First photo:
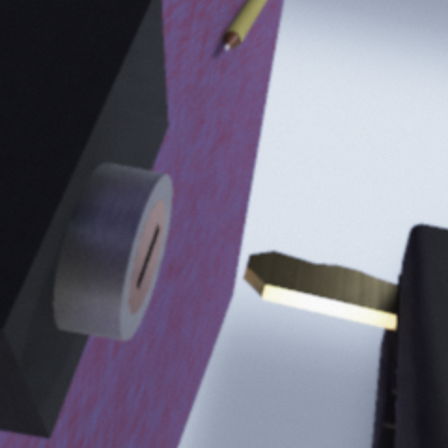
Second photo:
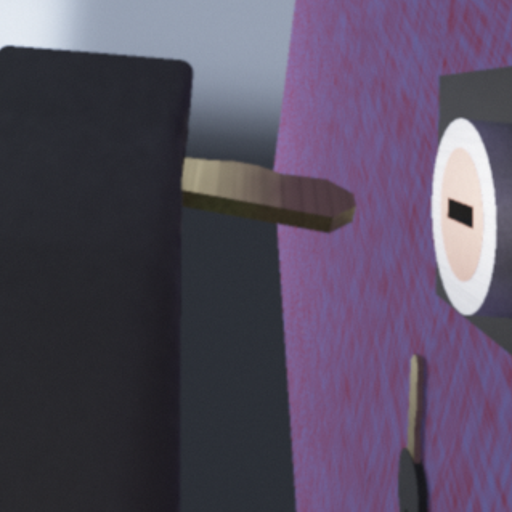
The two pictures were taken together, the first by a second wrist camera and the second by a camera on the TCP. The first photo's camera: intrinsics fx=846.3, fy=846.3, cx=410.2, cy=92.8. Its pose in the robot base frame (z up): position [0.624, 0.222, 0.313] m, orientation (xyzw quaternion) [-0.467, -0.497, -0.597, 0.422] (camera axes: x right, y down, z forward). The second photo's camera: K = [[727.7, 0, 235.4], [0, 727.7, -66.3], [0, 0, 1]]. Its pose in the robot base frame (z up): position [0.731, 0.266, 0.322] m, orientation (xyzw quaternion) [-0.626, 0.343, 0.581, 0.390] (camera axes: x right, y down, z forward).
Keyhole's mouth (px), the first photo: [148, 255]
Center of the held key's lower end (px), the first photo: [245, 266]
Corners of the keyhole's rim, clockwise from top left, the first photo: [158, 221], [159, 230], [137, 291], [136, 283]
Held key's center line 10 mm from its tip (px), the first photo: [321, 284]
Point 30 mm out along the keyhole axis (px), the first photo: [379, 299]
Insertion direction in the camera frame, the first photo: [-0.98, -0.20, -0.07]
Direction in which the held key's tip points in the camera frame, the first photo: [-0.96, -0.26, -0.14]
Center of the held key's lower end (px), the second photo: [353, 207]
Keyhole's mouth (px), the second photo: [460, 212]
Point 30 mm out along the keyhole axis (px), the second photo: [201, 191]
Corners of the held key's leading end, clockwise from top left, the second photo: [353, 193], [356, 206], [352, 221], [349, 208]
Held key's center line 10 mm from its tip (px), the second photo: [268, 192]
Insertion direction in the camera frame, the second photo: [1.00, 0.09, 0.02]
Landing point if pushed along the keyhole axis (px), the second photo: [457, 216]
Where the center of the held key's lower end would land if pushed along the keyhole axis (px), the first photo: [149, 248]
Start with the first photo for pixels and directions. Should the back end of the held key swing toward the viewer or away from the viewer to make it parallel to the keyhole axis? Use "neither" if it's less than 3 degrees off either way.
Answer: Toward
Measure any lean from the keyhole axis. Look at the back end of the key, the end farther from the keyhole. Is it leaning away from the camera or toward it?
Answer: Away
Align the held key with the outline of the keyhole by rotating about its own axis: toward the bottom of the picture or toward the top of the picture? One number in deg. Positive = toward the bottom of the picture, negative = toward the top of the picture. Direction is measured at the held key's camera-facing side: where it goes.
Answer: 26
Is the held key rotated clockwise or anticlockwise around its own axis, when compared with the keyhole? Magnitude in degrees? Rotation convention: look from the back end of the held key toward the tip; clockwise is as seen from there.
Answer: Clockwise, 26 degrees
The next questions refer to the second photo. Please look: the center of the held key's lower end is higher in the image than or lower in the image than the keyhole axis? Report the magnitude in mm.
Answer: Lower, 0.4 mm
